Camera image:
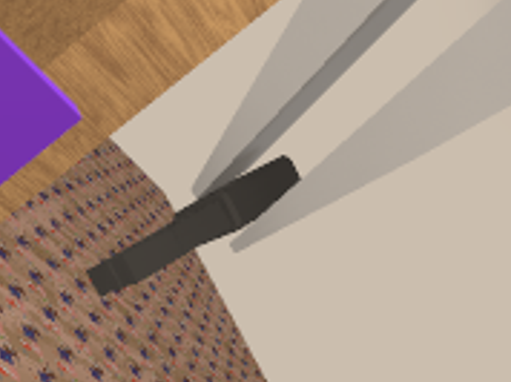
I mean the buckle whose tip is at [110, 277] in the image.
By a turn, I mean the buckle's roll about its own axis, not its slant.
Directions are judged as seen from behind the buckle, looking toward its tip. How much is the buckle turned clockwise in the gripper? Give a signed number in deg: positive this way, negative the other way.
-13
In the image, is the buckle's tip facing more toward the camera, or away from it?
Toward
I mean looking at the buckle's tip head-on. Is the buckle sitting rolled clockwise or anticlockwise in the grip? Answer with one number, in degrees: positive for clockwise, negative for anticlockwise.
13
